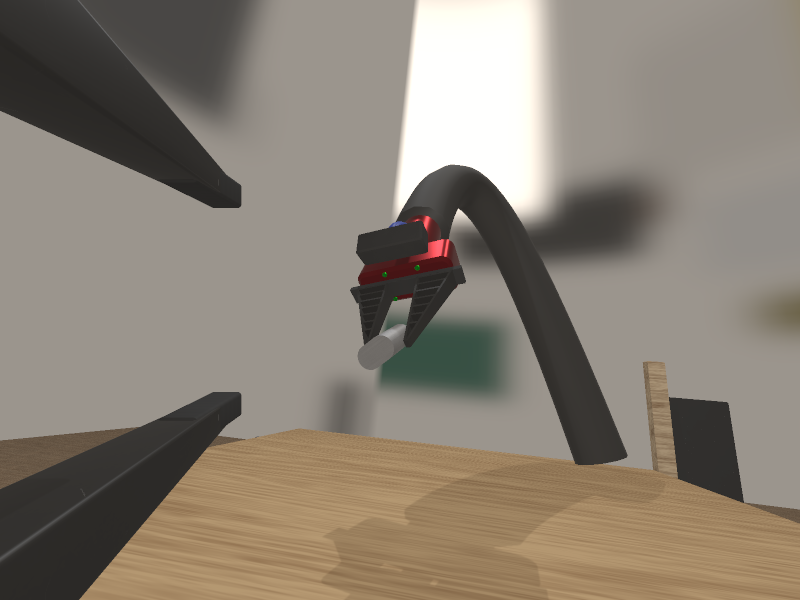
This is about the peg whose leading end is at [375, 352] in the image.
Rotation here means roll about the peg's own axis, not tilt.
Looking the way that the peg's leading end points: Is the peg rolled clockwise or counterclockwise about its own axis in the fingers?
Clockwise
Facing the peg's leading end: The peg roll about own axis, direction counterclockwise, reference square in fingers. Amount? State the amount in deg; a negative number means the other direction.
27
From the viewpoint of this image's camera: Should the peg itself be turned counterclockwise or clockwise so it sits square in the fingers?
Clockwise
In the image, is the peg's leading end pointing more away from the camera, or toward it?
Toward
